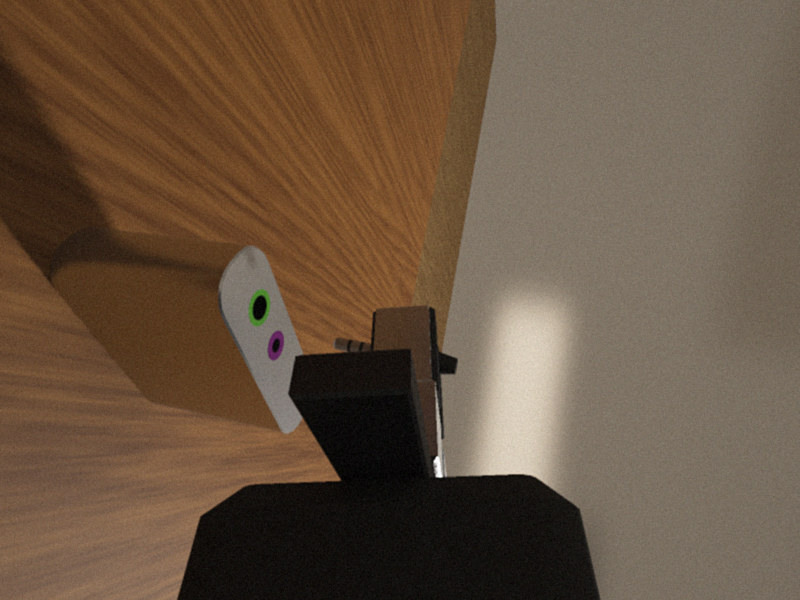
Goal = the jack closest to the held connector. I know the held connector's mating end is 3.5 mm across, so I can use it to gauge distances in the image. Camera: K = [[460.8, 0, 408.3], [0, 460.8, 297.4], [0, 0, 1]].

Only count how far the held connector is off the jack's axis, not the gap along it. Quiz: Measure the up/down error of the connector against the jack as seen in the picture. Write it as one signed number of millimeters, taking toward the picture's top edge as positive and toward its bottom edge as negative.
+3.5 mm
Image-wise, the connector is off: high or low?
High
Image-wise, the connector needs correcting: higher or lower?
Lower
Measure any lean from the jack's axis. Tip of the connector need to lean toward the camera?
No
